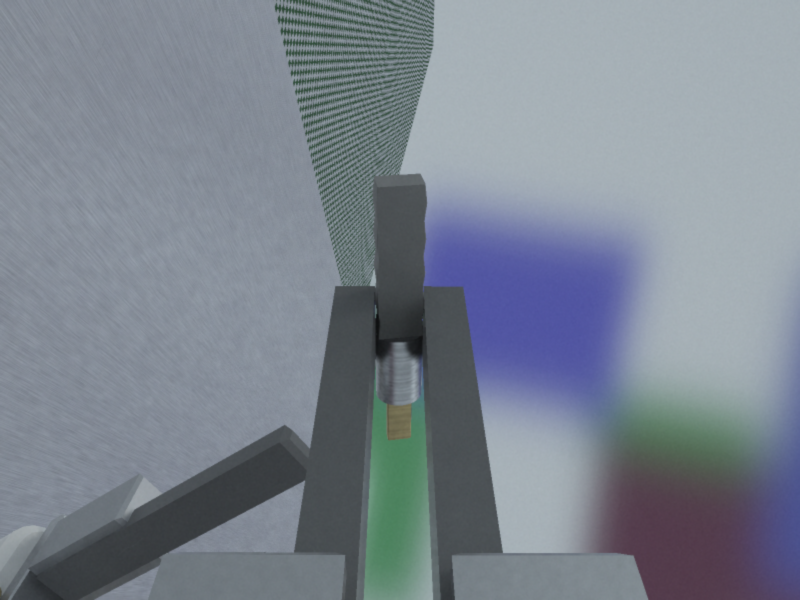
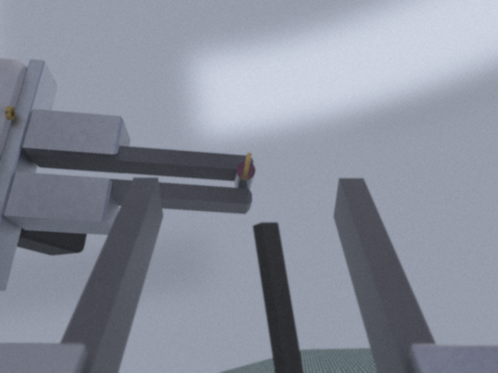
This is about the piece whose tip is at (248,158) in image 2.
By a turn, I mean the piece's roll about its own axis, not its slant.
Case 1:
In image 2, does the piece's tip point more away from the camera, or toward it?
toward
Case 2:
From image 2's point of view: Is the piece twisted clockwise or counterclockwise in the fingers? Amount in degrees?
9° clockwise
